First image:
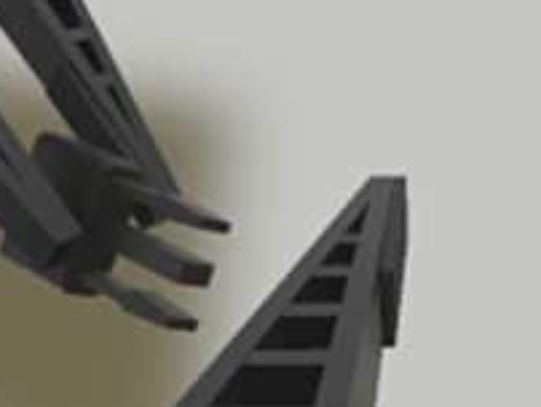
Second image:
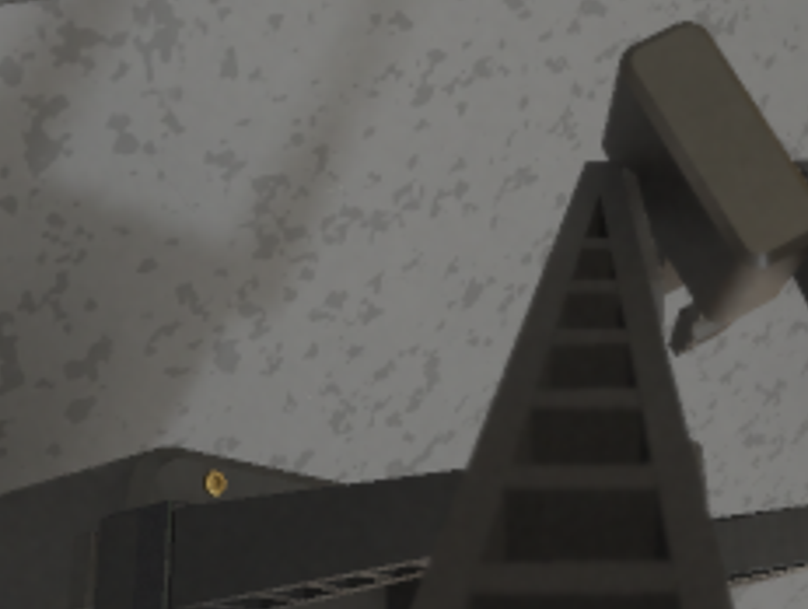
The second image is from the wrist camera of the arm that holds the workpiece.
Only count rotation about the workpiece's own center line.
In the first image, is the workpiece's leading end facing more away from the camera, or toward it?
toward

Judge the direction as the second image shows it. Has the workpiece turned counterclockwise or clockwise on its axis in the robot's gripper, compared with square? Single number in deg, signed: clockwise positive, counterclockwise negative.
-28

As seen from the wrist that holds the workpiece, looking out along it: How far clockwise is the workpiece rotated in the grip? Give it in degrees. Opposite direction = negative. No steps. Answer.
-28

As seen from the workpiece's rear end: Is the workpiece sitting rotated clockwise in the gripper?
no

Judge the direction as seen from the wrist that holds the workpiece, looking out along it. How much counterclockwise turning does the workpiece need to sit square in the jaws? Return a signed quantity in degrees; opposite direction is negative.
-28
